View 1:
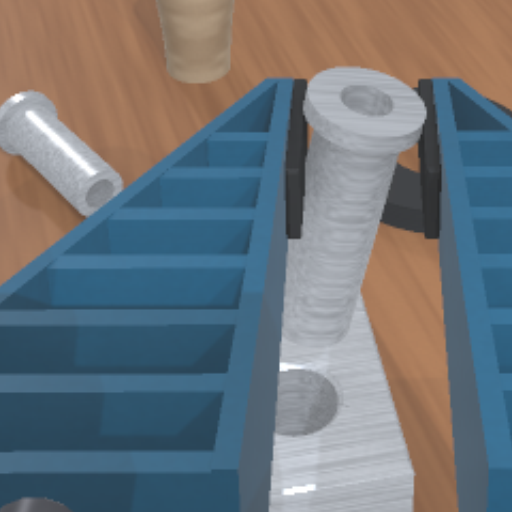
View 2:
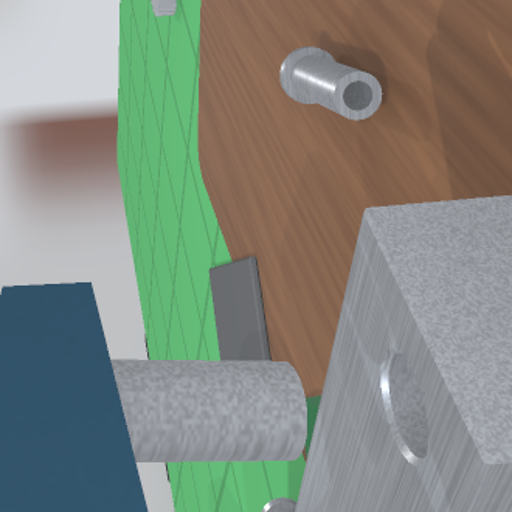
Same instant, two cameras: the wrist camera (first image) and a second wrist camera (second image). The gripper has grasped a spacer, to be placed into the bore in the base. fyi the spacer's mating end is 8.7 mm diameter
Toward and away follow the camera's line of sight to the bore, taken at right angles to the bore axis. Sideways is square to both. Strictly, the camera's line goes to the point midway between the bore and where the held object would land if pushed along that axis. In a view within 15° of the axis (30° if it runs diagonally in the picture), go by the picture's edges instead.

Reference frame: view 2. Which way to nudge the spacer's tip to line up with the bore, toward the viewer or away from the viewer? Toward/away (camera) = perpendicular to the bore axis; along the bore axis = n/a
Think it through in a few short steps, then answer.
View 2: tip at (286, 410), bore at (403, 405)
View 1: tip at (309, 317), bore at (295, 397)
Let g be the gap along the axis, d the offset away from view 2's camera, and s the offset downward in view 2
s ≈ -0.6 mm
In view 2 it looks 10.3 mm out along the axis: 0.94 g + 0.34 d = 10.3
In view 1 it looks 1.6 mm across the axis (right is positive): -0.93 d - 0.38 s = 1.6
Solving: g = 11.5 mm, d = -1.5 mm
So: Away

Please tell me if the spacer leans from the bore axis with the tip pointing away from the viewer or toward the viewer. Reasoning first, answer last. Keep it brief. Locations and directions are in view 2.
If it were straight, the spacer would be seen about 76° from end-on
It's seen about 66° from end-on
Its back end leans 76 - 66 = 10° toward the viewer, so its tip points away from the viewer
So: Away
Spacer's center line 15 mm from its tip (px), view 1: (339, 203)
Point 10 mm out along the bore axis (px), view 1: (294, 328)
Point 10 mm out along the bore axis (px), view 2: (300, 415)
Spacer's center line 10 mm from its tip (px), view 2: (184, 409)
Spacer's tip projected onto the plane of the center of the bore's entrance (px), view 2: (407, 398)
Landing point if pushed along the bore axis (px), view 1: (309, 397)
